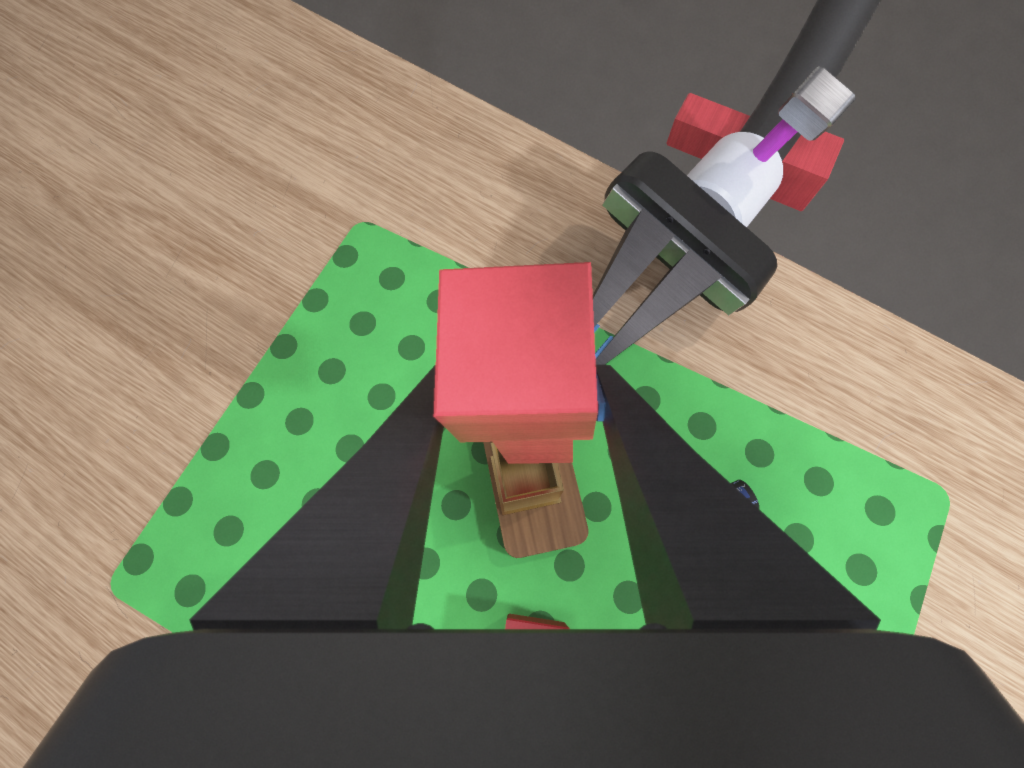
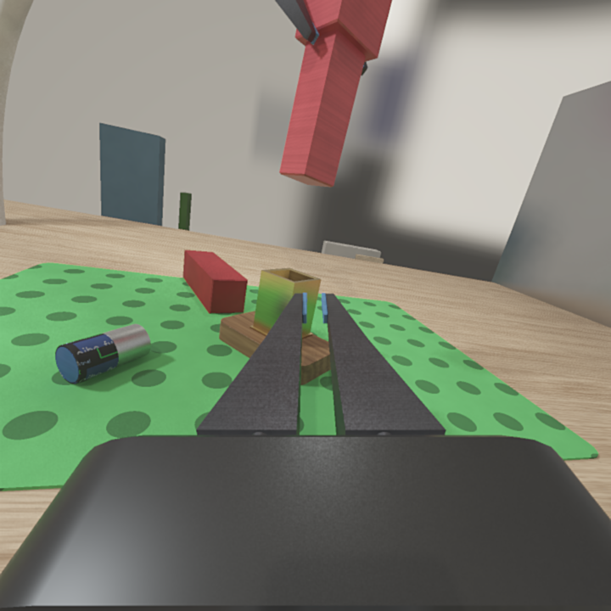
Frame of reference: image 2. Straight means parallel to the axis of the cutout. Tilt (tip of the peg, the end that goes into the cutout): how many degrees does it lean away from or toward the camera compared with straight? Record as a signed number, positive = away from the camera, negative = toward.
-5°

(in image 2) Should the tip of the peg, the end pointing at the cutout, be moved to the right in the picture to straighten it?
Yes

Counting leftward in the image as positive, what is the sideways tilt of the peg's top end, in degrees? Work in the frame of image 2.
-3°

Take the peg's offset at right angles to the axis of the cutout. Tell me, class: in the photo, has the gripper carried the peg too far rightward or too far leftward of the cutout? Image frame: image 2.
It has carried it too far leftward.

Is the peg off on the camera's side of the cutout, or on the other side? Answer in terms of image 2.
the camera's side
